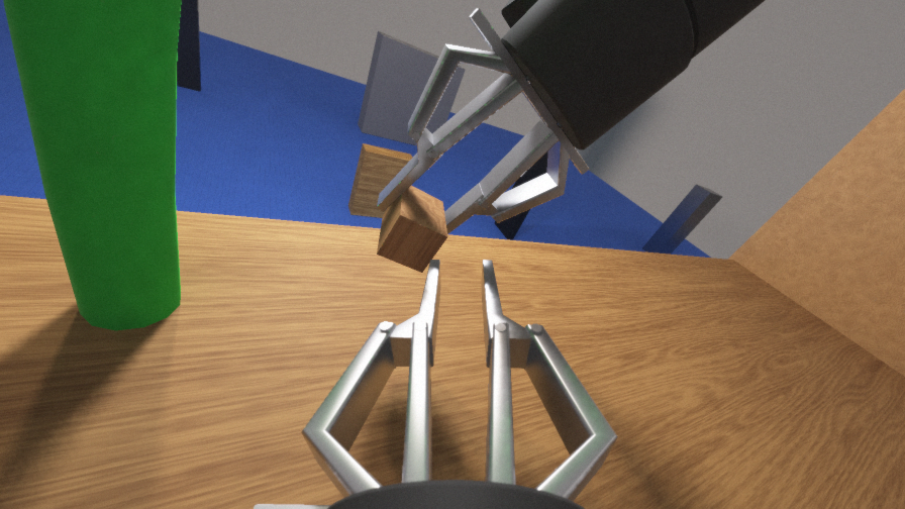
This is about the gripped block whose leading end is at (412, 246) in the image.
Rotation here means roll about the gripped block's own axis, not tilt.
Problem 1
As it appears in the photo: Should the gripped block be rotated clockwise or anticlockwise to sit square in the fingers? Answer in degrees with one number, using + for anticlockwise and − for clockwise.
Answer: -15
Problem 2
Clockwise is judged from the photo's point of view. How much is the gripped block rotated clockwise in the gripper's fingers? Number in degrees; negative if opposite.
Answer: -15
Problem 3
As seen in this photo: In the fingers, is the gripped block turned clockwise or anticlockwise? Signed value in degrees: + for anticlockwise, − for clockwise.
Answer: 15
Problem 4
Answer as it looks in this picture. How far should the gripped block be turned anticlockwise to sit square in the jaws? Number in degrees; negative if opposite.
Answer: -15
